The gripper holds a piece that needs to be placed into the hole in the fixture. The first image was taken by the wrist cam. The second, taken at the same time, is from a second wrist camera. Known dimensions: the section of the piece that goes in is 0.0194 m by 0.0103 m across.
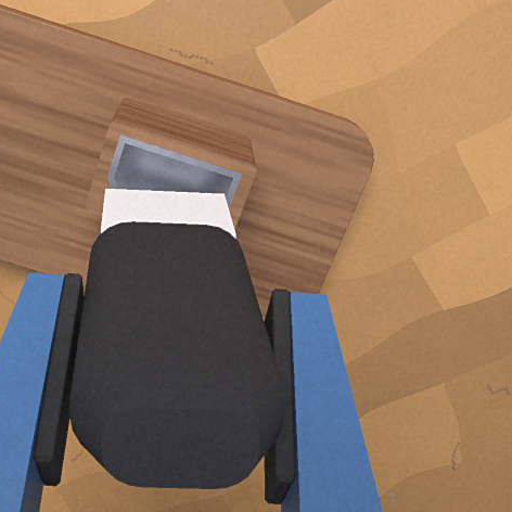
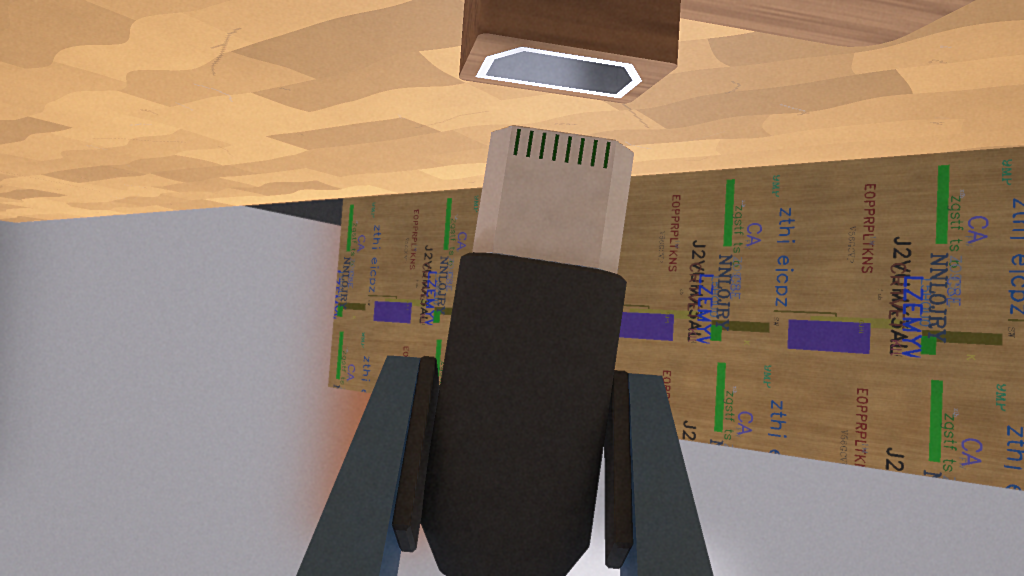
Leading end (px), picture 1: (163, 219)
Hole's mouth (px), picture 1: (169, 188)
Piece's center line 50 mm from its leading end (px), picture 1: (177, 400)
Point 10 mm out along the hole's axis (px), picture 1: (167, 207)
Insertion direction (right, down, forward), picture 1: [0.05, -0.33, 0.94]
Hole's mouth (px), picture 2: (562, 72)
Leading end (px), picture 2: (562, 143)
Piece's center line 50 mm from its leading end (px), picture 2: (506, 514)
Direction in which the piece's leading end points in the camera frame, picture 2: [0.15, -0.99, 0.08]
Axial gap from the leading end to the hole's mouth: 10.5 mm
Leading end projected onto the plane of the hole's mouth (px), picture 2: (567, 67)
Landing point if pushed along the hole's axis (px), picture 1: (166, 198)
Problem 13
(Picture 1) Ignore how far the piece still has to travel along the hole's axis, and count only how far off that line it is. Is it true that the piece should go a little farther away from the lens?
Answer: No
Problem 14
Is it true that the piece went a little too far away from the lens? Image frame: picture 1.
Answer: Yes
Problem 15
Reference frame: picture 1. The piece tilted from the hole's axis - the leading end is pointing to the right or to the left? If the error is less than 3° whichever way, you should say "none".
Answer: Left
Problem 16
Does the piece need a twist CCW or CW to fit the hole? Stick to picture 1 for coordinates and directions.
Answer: It needs a 14° twist CW.
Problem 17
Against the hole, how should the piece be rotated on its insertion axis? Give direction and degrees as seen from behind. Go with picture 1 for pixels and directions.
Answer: Clockwise 14°
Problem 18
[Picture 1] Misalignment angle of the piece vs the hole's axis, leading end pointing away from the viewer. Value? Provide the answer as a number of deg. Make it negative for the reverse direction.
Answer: -1
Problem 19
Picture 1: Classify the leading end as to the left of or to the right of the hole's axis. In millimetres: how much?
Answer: Left, 0.3 mm
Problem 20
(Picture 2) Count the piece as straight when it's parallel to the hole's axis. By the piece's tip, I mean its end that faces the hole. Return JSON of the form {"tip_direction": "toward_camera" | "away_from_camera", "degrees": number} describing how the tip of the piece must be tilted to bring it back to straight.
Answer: {"tip_direction": "toward_camera", "degrees": 2}
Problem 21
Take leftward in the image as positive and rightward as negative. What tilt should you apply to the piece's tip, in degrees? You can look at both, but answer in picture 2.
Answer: 5°
